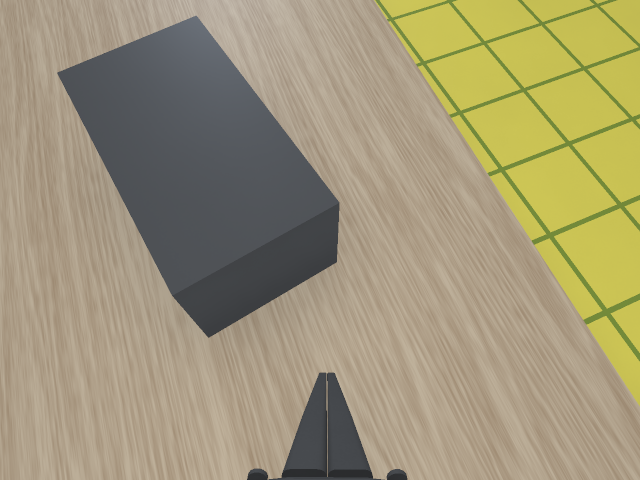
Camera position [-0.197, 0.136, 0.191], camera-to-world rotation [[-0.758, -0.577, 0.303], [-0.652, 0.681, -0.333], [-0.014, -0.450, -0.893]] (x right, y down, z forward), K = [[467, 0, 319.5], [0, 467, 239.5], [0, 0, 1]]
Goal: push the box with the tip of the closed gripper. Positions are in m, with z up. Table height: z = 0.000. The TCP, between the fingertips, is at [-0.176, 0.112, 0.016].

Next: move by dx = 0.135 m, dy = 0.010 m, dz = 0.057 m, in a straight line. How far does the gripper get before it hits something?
About 0.048 m

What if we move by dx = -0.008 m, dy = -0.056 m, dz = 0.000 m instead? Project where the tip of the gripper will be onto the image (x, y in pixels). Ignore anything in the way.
[433, 283]

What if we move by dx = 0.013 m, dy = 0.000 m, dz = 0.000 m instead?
[301, 355]

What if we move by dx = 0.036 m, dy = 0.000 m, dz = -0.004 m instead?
[258, 319]
